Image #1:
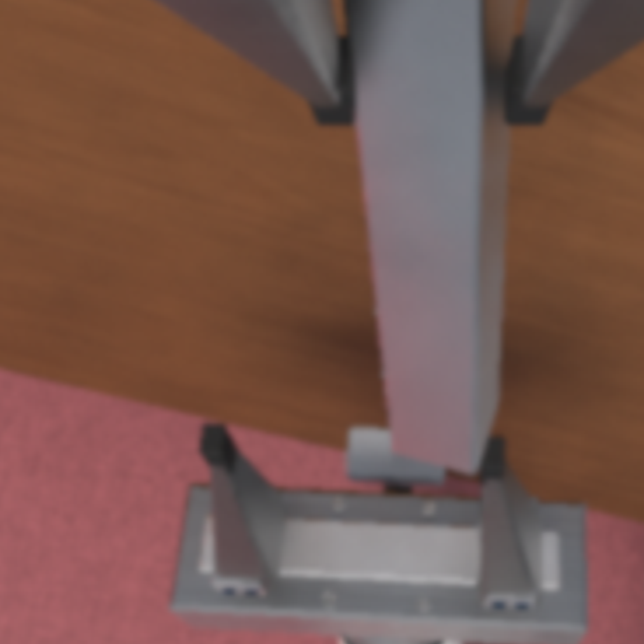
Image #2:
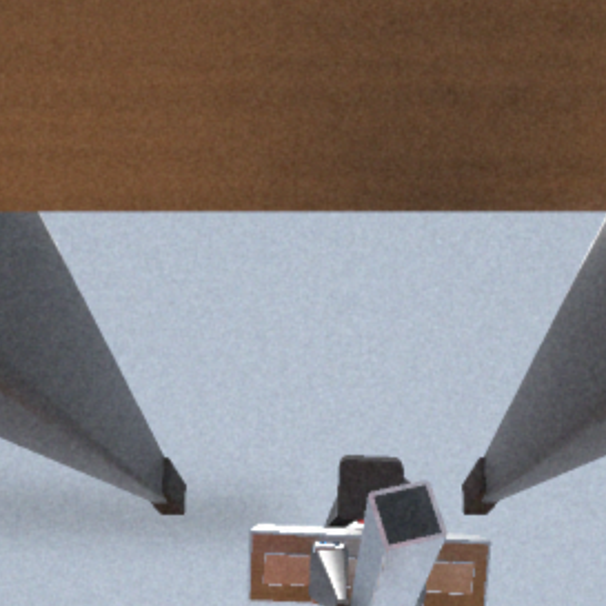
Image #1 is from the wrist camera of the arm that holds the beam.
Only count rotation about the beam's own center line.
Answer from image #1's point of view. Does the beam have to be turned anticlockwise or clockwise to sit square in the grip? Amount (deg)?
17° anticlockwise
